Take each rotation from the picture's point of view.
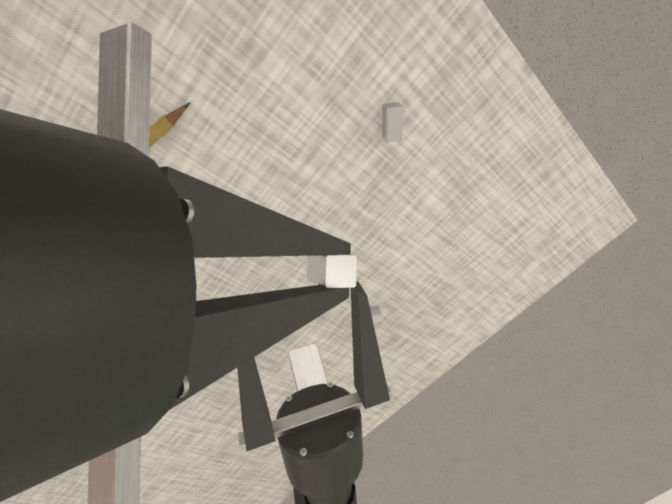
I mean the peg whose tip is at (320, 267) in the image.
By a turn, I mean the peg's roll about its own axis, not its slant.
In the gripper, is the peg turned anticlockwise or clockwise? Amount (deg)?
0°

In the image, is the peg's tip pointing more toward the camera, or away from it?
Away
